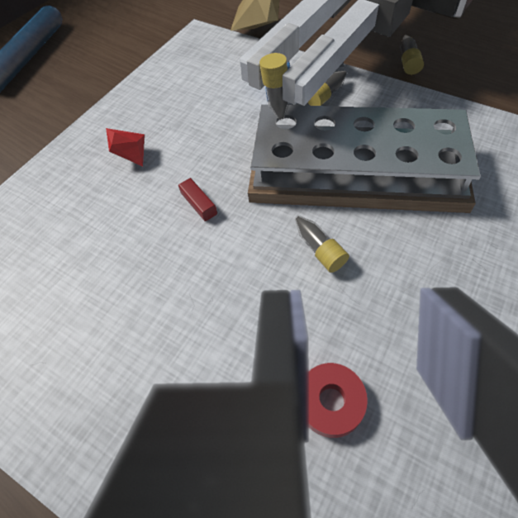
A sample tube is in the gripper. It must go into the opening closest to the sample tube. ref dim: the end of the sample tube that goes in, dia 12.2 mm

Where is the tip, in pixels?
[281, 118]
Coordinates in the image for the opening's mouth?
[285, 121]
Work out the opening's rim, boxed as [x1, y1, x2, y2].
[275, 114, 296, 129]
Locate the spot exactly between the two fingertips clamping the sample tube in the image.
[270, 83]
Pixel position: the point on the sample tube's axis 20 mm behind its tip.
[277, 90]
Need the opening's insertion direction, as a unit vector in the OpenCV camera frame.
[0.05, 0.56, 0.83]
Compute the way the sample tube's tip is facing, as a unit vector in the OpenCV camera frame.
[0.12, 0.60, 0.79]
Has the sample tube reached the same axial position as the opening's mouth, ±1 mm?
No
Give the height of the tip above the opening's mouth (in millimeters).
4
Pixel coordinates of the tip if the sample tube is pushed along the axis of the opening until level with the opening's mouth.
[281, 124]
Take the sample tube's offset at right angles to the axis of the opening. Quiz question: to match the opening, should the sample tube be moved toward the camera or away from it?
Away from it
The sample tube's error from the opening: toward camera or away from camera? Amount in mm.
Toward camera, 2 mm.
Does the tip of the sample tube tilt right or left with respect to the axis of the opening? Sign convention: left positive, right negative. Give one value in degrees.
-4
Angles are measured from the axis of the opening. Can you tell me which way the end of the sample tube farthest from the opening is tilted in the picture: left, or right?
Left
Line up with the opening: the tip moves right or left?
Right
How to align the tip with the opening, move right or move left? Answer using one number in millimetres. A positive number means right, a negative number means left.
3
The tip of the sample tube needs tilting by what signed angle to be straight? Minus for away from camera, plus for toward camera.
-3°
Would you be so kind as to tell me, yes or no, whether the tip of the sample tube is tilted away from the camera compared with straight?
No
